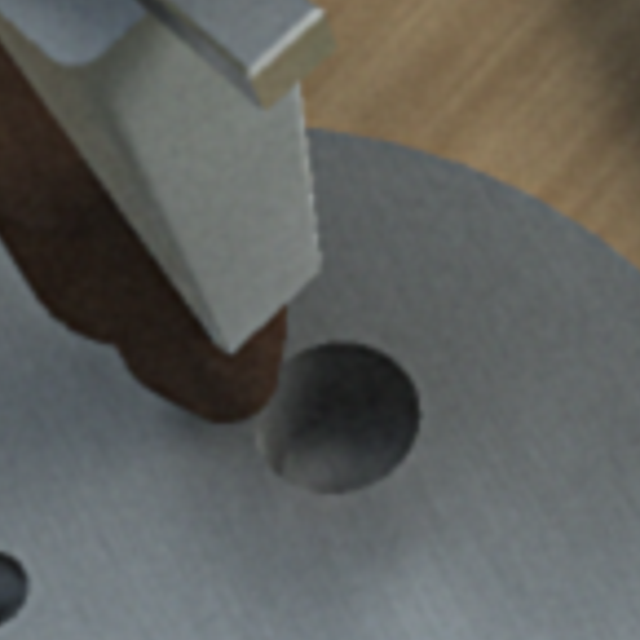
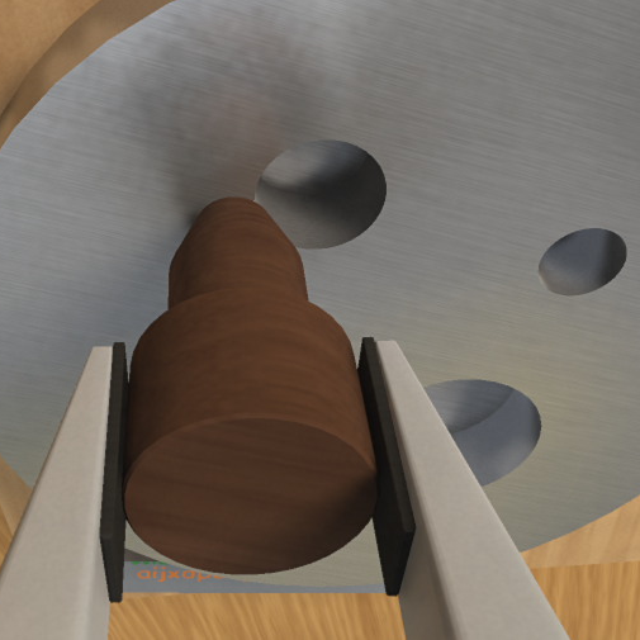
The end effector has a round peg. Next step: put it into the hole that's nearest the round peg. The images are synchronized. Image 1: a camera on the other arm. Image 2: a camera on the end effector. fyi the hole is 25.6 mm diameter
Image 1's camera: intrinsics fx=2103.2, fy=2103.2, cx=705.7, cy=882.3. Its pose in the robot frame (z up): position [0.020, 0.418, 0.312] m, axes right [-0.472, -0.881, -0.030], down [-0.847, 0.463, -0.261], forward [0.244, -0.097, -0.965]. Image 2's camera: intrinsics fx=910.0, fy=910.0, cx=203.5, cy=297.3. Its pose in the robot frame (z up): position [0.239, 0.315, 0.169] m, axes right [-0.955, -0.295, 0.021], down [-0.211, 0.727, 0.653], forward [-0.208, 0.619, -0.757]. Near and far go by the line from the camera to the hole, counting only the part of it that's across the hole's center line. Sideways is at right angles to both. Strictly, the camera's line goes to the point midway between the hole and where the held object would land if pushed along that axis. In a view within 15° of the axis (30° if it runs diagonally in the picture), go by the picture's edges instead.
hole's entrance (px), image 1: (337, 417)
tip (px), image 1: (228, 378)
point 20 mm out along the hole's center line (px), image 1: (309, 351)
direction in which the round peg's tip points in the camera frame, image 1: [0.03, 0.27, 0.96]
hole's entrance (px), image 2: (320, 197)
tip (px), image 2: (233, 229)
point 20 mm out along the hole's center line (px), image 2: (333, 261)
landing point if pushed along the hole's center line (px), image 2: (233, 228)
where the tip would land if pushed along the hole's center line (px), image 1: (228, 379)
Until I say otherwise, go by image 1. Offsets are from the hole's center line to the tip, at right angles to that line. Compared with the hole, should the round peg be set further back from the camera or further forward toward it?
Further forward
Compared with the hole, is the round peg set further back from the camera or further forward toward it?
Further back
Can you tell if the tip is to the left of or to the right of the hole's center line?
left
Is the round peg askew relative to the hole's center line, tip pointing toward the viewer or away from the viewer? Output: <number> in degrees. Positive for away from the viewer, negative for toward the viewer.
-0.6
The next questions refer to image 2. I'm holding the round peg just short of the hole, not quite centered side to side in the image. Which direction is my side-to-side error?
Leftward.
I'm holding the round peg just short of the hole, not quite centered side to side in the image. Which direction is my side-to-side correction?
Rightward.
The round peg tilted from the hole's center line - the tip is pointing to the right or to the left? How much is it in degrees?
right, 0.3 degrees
